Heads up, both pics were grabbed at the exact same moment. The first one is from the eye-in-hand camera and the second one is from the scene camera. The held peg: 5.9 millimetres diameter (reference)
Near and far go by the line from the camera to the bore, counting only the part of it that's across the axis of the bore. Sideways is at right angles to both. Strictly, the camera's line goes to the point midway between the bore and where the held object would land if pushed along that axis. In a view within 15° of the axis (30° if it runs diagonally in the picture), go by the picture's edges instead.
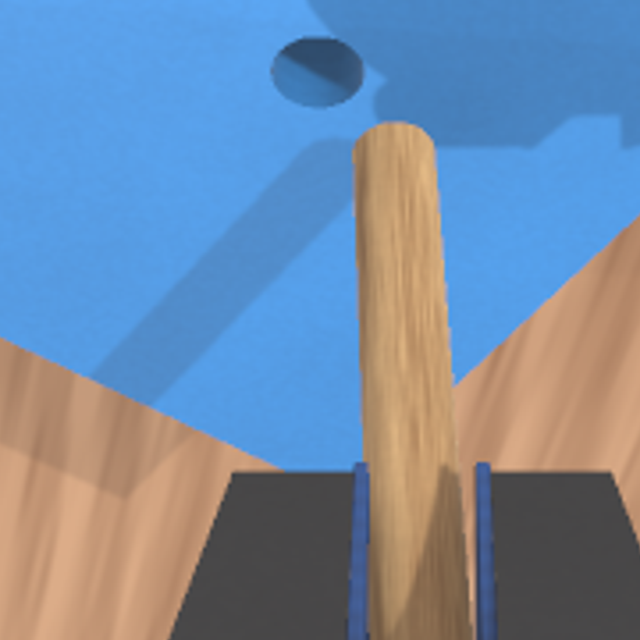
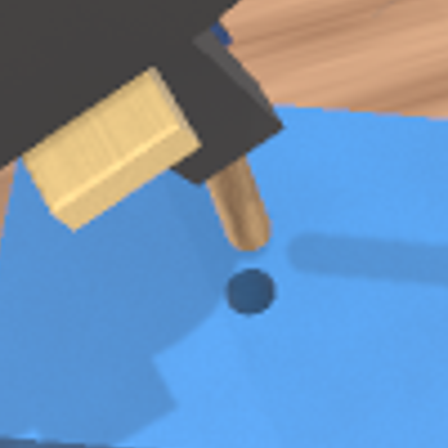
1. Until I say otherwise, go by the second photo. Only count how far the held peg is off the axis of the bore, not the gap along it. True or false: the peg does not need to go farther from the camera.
True

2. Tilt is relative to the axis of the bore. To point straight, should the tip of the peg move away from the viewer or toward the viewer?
away

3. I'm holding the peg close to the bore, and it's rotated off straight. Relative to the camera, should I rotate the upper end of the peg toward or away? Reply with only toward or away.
toward
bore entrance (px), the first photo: (317, 72)
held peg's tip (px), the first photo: (393, 153)
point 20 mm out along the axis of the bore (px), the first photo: (308, 272)
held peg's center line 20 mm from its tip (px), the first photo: (405, 363)
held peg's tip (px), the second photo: (249, 231)
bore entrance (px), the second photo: (250, 291)
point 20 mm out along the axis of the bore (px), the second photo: (224, 223)
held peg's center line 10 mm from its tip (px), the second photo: (235, 193)
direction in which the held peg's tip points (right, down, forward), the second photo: [0.04, 0.38, 0.92]
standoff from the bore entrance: 4.7 mm
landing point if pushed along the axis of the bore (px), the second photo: (255, 247)
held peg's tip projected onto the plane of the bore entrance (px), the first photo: (394, 109)

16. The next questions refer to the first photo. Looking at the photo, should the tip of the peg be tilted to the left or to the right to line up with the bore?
To the right.

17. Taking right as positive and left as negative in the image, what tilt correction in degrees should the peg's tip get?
2°

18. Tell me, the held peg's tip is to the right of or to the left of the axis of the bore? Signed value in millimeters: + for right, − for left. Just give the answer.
+5.6

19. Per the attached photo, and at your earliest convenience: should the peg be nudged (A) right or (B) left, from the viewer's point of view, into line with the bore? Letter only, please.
B

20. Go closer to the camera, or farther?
Closer.

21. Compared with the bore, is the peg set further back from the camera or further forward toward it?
Further back
